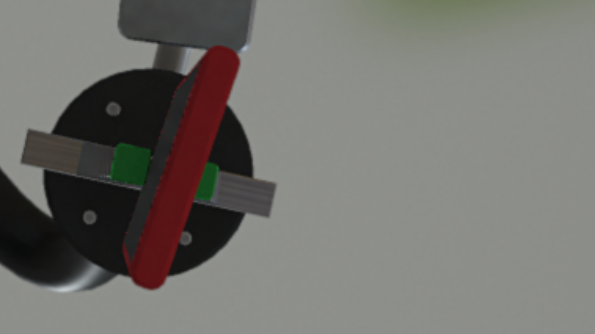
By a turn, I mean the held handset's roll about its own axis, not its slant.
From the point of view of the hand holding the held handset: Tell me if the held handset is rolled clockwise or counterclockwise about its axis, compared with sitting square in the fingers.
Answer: counterclockwise
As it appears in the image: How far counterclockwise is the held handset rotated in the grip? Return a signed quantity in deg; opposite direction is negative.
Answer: -7
